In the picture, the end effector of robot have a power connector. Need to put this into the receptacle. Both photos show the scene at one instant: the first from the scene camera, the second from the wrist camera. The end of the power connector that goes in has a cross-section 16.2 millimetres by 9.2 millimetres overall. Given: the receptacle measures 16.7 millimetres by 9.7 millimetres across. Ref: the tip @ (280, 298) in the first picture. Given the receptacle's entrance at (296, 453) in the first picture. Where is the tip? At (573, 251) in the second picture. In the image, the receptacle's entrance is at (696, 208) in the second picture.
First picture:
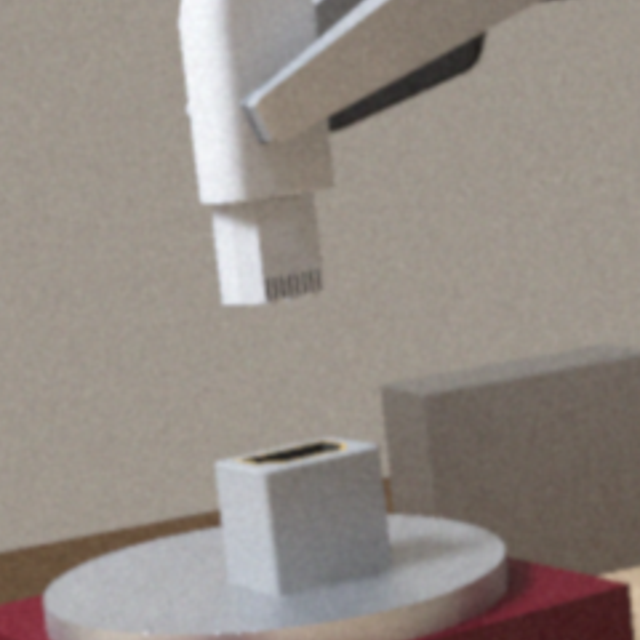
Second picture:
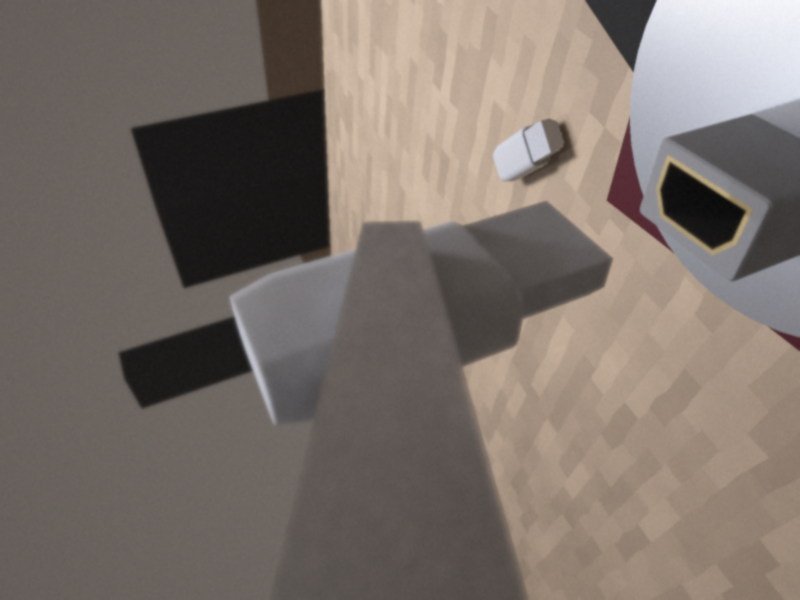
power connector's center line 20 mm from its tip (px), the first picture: (266, 175)
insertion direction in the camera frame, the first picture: [0.13, 0.97, 0.18]
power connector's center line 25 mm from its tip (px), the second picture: (432, 298)
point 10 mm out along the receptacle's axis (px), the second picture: (651, 223)
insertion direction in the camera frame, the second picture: [0.90, -0.30, 0.31]
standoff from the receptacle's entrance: 26.0 mm
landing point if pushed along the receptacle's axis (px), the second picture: (697, 209)
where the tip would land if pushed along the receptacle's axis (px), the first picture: (297, 453)

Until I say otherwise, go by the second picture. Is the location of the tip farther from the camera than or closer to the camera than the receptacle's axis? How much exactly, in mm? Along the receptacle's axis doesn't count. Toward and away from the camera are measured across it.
0.1 mm closer

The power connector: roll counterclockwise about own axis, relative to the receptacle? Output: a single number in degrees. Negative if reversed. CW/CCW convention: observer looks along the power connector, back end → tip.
0

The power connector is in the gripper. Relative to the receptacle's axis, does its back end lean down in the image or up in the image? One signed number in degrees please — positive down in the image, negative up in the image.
0

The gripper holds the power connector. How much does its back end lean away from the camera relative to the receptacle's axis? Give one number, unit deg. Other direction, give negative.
0
